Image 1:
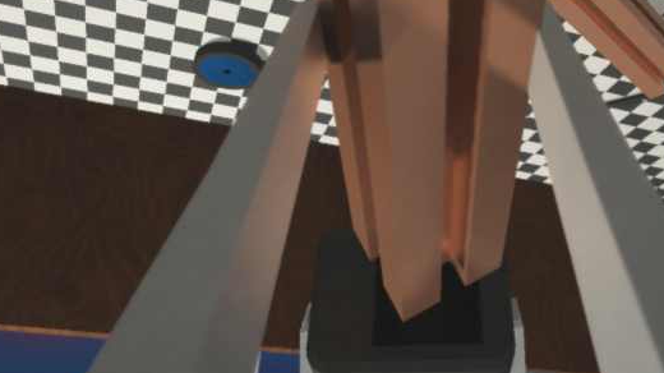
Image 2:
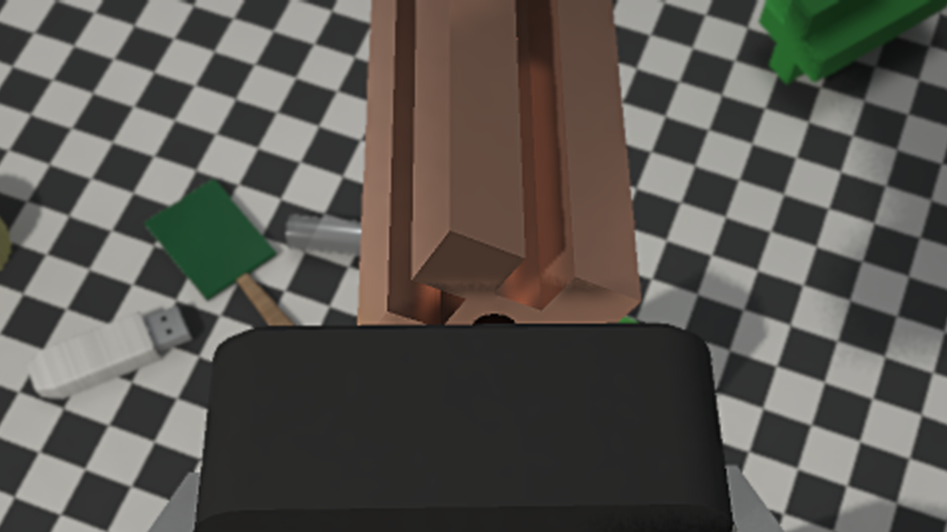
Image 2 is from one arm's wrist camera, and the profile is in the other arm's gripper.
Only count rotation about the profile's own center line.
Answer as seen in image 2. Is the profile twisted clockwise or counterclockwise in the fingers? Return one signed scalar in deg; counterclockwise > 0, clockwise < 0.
-29
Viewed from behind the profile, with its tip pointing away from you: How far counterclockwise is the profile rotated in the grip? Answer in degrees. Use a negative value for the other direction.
29
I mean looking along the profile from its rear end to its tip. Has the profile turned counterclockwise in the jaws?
yes
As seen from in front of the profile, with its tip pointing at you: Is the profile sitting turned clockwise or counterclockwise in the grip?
clockwise
